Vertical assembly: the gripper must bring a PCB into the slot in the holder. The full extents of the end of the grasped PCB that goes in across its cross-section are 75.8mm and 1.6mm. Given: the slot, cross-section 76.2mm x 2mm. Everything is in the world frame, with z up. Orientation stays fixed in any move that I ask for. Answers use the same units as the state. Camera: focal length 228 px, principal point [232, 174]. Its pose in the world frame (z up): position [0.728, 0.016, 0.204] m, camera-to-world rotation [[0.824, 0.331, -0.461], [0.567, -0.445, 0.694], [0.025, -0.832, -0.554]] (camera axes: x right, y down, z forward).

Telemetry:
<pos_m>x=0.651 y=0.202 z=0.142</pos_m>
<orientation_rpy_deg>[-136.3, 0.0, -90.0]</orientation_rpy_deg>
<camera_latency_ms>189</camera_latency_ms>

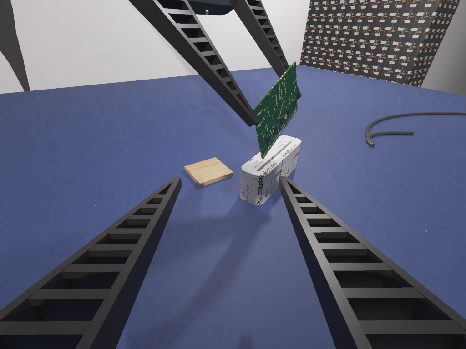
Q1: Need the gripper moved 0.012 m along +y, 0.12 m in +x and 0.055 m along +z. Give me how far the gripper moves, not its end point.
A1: x=0.120 y=0.012 z=0.055
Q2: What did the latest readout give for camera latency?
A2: 189 ms
